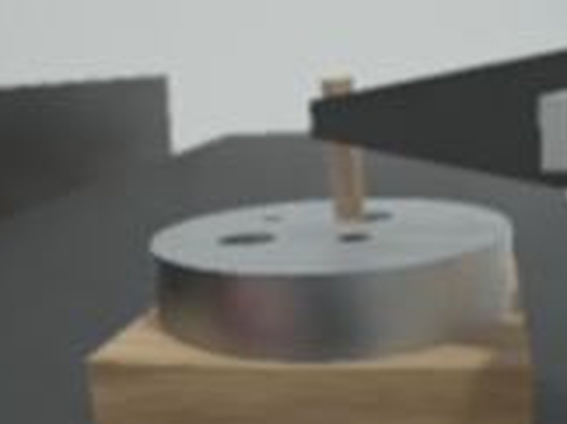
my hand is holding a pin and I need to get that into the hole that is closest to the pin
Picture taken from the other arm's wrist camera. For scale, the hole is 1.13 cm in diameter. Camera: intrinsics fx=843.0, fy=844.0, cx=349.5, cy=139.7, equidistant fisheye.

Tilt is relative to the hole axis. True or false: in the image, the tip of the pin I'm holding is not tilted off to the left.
True
